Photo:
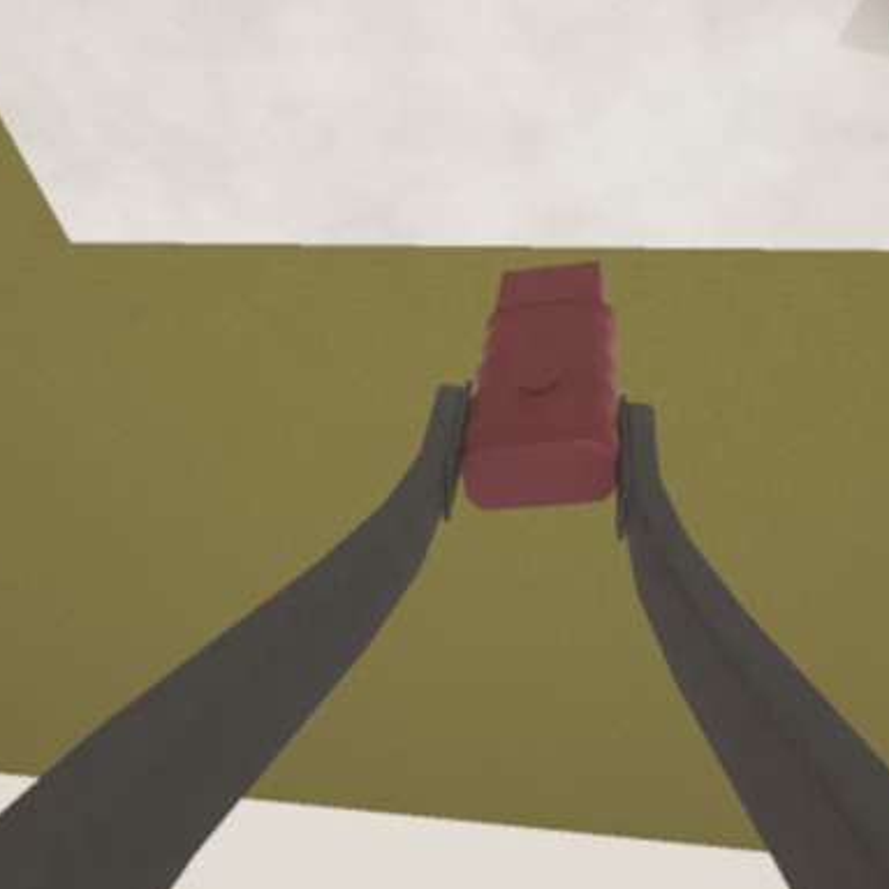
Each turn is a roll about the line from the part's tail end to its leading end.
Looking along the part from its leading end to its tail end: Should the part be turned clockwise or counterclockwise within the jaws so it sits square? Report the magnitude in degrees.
counterclockwise, 12 degrees

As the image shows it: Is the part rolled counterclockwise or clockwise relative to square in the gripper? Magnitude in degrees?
counterclockwise, 12 degrees

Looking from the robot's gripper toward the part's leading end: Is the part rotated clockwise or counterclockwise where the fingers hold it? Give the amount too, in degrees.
counterclockwise, 12 degrees
